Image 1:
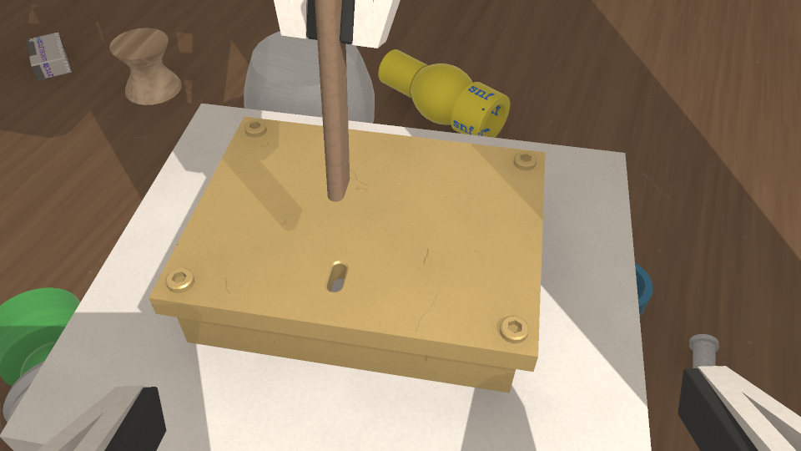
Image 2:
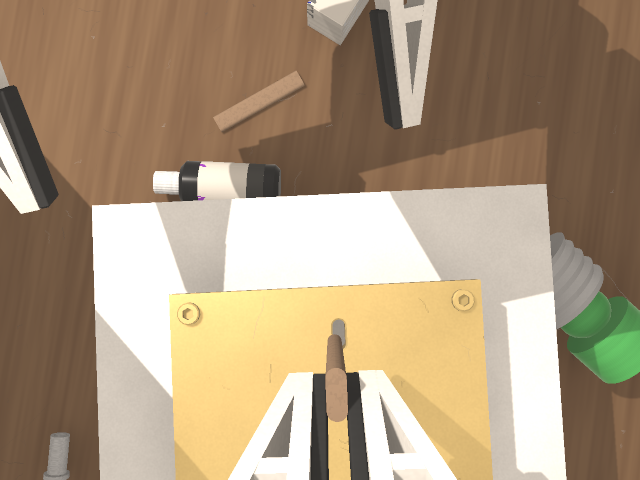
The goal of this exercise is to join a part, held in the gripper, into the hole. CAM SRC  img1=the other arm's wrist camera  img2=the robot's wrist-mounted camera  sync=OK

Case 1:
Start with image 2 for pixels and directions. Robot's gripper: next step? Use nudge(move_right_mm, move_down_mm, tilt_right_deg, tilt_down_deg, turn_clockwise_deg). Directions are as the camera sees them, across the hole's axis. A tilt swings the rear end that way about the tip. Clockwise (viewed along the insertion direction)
nudge(2.1, -0.6, 1, 0, -1)
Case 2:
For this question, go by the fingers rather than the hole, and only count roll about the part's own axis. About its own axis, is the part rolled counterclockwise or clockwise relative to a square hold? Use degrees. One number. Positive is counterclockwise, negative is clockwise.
0
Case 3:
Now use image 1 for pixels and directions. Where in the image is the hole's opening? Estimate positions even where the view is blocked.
[336, 276]
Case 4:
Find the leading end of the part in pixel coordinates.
[338, 187]
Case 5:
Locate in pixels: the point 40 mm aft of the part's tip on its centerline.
[330, 5]
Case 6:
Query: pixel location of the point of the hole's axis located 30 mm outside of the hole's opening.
[327, 184]
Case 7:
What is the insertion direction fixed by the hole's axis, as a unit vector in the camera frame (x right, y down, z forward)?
[-0.01, 0.67, 0.74]
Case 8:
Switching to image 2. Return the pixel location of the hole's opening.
[339, 334]
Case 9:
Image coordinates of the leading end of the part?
[335, 352]
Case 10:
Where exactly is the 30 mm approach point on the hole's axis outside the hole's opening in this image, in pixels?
[344, 350]
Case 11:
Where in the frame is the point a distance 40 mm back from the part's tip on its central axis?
[336, 388]
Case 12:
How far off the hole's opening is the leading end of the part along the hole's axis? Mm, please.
29.0 mm
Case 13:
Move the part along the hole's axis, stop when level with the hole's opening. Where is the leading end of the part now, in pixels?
[331, 337]
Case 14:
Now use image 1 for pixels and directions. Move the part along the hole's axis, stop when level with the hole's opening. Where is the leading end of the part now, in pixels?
[346, 276]
